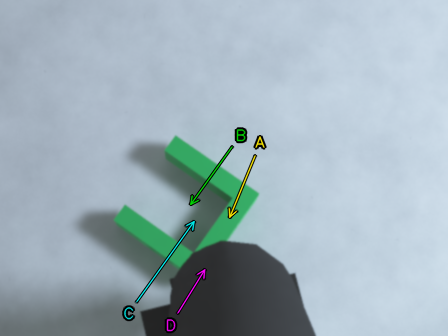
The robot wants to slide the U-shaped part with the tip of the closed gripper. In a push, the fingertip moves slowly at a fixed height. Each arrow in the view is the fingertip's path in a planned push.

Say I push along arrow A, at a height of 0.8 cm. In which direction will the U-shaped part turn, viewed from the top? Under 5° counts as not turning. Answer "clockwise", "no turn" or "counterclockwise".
clockwise
